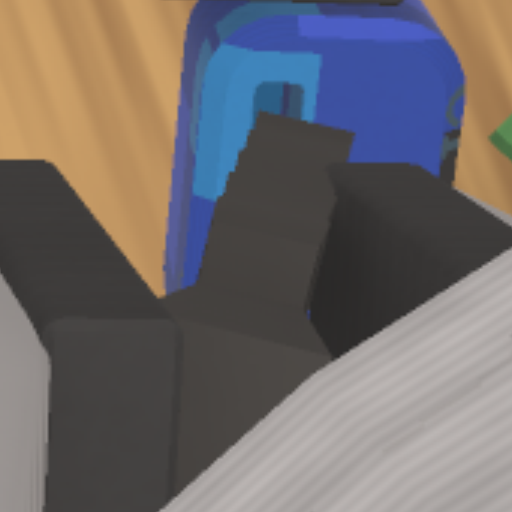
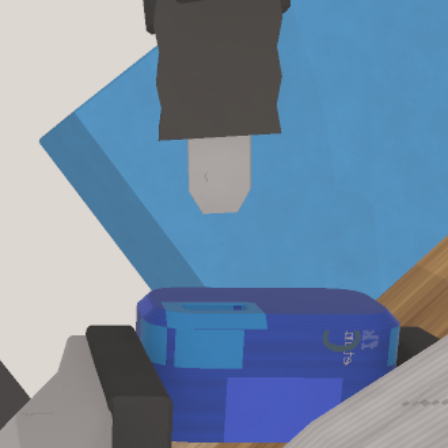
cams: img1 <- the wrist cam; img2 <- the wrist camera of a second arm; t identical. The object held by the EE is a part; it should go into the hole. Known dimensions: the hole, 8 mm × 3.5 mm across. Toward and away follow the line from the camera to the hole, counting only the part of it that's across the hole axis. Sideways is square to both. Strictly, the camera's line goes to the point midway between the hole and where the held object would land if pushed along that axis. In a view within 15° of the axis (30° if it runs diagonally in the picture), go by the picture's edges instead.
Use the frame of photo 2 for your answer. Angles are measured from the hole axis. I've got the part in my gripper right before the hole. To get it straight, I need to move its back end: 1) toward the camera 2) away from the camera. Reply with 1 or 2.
2
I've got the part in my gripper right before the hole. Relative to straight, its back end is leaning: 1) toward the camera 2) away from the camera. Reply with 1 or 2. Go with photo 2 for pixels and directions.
1
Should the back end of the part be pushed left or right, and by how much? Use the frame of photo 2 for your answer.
Right, 3.8°
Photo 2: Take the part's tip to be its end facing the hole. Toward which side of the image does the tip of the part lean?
Right
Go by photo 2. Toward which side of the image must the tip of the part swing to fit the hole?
Left
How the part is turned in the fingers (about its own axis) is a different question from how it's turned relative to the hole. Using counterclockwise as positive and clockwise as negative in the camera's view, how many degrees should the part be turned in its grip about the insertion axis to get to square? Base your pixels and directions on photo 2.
+9.3°
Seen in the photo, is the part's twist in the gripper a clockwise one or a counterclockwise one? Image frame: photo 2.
It's a clockwise twist.
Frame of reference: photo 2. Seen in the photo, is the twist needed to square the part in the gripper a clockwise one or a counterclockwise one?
It's a counterclockwise twist.
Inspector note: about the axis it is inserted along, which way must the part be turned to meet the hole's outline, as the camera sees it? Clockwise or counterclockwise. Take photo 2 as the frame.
counterclockwise
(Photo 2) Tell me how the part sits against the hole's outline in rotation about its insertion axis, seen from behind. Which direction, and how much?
Clockwise, 7.7 degrees
